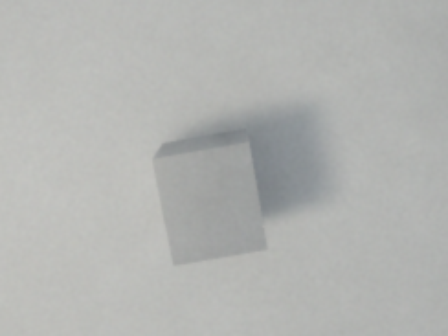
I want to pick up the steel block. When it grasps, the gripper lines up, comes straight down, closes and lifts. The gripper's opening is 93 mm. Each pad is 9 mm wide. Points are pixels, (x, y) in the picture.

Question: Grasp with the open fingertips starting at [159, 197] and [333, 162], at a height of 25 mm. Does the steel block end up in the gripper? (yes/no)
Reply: yes
